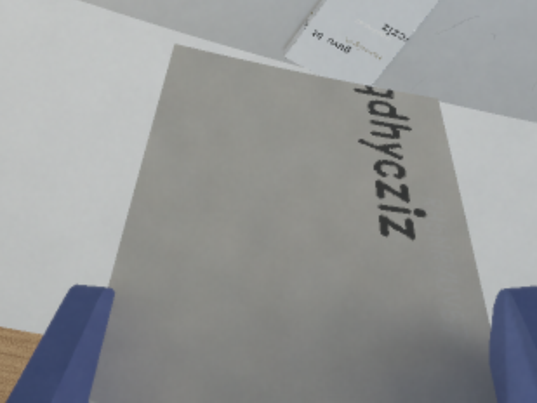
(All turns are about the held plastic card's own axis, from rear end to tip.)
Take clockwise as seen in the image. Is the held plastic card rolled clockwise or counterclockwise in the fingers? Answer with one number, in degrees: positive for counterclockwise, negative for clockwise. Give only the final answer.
-14
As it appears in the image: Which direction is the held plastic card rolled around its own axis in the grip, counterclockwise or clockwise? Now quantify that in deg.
14° clockwise
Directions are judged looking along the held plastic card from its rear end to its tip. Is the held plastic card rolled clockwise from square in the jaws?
yes
